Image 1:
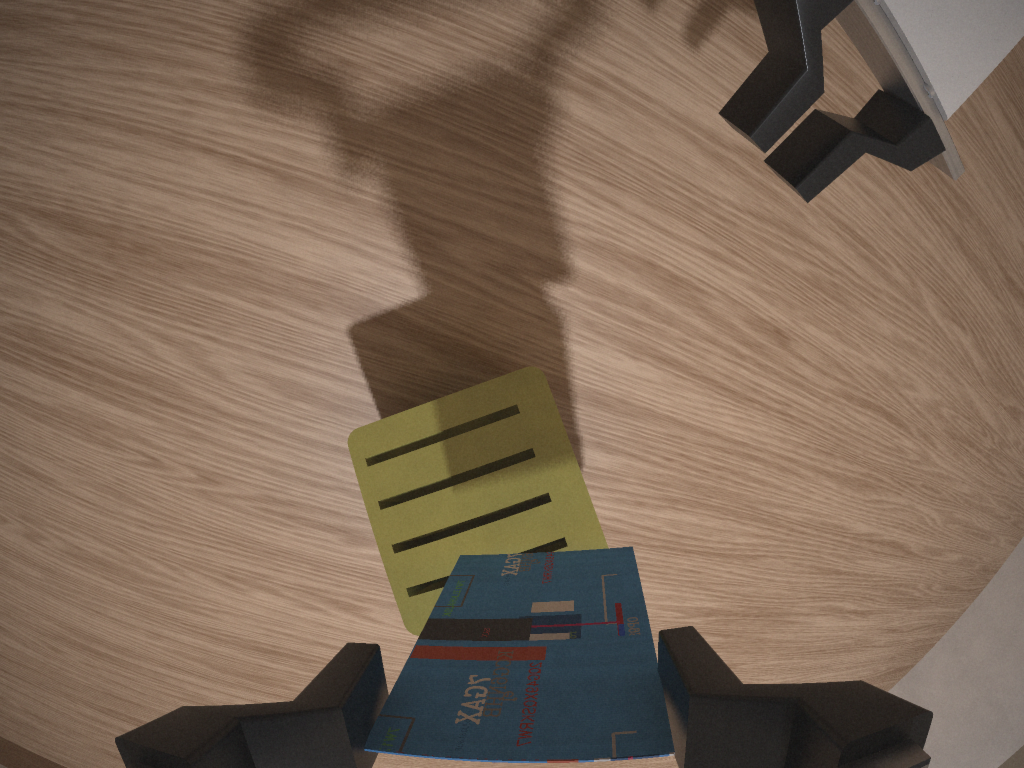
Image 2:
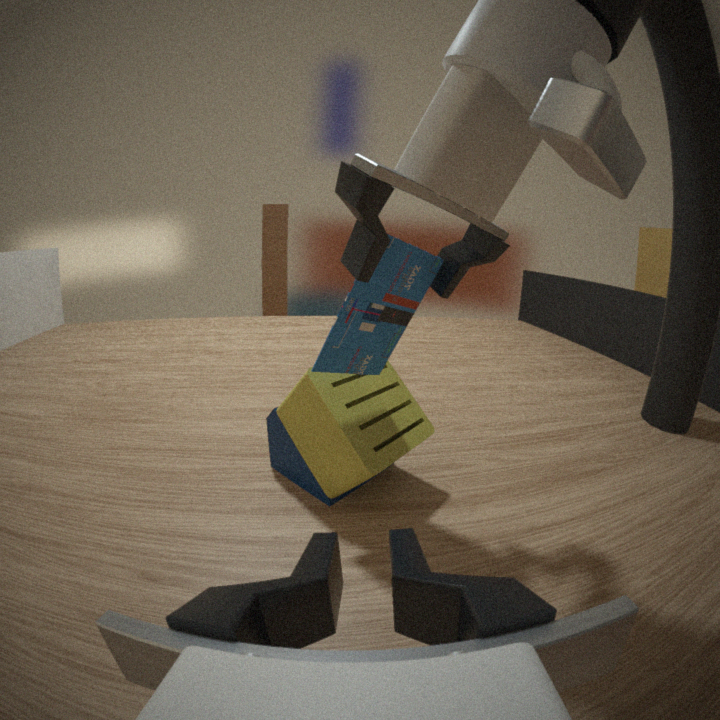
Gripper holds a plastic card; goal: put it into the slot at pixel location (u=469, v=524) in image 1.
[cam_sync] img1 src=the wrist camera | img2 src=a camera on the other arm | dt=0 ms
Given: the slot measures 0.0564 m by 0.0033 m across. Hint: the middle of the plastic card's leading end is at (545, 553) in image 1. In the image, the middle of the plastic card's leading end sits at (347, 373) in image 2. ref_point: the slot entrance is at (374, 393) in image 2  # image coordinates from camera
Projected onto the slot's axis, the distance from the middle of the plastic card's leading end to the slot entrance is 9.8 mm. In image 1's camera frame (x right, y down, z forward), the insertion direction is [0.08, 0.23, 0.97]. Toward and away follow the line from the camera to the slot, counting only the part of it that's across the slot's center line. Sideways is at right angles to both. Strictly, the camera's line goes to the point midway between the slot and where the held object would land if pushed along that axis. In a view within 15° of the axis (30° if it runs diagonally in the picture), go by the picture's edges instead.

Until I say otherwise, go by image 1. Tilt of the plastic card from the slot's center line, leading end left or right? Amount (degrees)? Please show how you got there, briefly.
Leading end at (545, 553)
50 mm back along its center line: (531, 646)
If it were straight, that would be at (541, 573)
The difference has a component of 10.6 px left
At about 4.57 px/mm, that's 10.6 / 4.57 = 2.3 mm
Its rear end leans asin(2.3 / 50) = 3° that way, so its leading end points right
So: Right, 3 deg
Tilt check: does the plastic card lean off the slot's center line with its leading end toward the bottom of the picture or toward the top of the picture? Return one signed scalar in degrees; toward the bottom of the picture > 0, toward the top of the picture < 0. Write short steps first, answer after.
Leading end at (545, 553)
50 mm back along its center line: (531, 646)
If it were straight, that would be at (541, 573)
The difference has a component of 75.6 px toward the bottom of the picture
At about 4.35 px/mm, that's 75.6 / 4.35 = 17.4 mm
Its rear end leans asin(17.4 / 50) = 20° that way, so its leading end points toward the top of the picture
So: -20
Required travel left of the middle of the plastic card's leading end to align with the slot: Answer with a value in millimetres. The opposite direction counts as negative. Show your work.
Leading end at (545, 553), slot at (469, 524)
Gap along the axis ≈ 9.8 mm
Pushed straight in, it lands at (545, 550)
Its miss has a component of 76.1 px right
Scale that way ≈ 3.03 px/mm
Offset = 76.1 / 3.03 = 25.1 mm
So: 25.1
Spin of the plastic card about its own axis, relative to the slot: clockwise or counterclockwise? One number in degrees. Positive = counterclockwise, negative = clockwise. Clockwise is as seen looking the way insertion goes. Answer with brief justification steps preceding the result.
Across its leading end, its midline runs from (464, 556) to (628, 547)
Matched to the slot, that would run from (470, 575) to (624, 527)
So it's rolled about 16° clockwise
So: -16
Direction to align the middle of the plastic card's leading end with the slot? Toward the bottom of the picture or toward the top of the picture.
Up
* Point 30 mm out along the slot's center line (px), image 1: (452, 528)
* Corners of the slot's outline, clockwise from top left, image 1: (391, 544), (548, 492), (551, 501), (394, 553)
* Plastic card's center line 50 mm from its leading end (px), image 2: (385, 302)
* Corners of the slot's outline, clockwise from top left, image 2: (344, 404), (397, 381), (400, 384), (347, 408)
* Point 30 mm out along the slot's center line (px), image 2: (402, 369)
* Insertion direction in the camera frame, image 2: [-0.53, 0.56, 0.64]
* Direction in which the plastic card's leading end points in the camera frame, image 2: [-0.43, 0.81, 0.40]
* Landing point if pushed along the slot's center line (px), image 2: (339, 381)
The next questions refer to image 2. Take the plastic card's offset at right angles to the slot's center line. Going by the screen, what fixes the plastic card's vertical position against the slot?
Bring it lower
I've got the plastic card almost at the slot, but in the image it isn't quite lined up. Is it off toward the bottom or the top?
top
